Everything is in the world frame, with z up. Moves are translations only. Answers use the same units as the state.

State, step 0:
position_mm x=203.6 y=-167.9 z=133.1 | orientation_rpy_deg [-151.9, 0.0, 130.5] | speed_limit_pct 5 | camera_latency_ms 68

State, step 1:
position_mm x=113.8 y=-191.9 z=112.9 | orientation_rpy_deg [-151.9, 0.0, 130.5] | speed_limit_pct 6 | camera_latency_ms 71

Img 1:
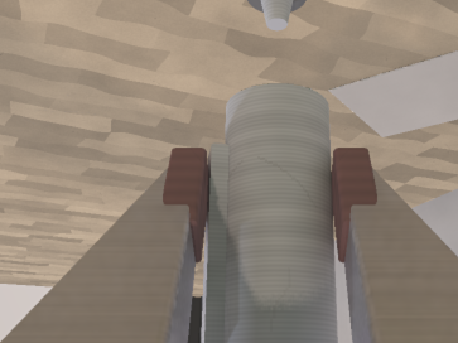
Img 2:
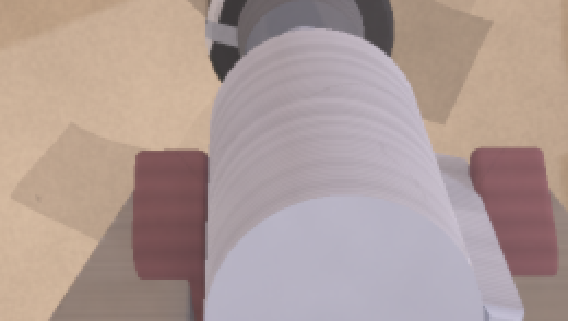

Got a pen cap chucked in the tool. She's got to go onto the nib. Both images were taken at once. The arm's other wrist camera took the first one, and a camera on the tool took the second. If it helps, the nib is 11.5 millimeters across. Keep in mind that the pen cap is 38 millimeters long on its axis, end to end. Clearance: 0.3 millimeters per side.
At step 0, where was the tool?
x=203.6 y=-167.9 z=133.1
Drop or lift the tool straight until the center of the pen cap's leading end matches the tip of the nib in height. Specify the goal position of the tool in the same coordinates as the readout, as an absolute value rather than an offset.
x=113.8 y=-191.9 z=97.7
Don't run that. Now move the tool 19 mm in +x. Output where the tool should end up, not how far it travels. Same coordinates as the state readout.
x=132.8 y=-191.9 z=112.9
